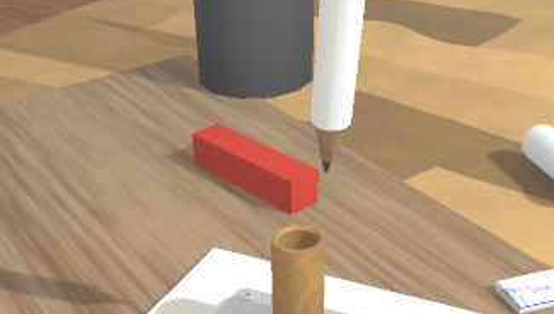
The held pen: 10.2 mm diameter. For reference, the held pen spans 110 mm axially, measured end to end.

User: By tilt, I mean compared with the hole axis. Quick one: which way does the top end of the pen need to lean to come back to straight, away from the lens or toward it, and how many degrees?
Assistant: Away from the lens, 8°
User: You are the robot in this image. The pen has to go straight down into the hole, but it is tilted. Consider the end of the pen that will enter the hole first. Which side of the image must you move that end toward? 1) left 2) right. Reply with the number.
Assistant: 2
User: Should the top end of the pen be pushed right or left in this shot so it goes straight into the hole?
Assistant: Left.
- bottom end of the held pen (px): (326, 171)
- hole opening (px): (297, 237)
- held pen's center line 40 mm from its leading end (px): (339, 27)
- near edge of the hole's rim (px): (297, 248)
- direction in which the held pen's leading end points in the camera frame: [0.02, 0.69, 0.72]
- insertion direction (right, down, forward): [0.07, 0.78, 0.62]
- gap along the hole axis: 21.1 mm
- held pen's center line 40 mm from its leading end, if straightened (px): (329, 18)
